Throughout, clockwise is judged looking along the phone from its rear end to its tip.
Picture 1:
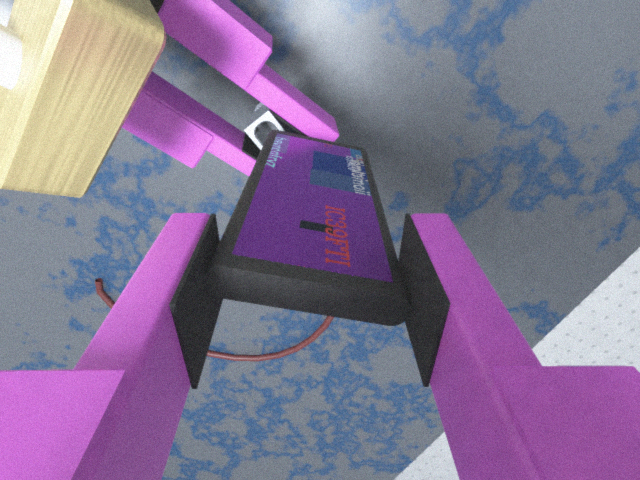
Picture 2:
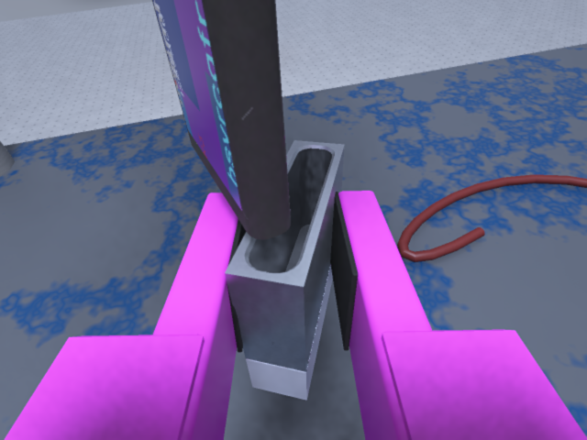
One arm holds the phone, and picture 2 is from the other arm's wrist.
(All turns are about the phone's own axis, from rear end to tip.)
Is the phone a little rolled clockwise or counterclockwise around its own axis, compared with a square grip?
Clockwise

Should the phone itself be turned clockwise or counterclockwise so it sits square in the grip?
Counterclockwise

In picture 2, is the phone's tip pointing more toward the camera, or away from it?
Away
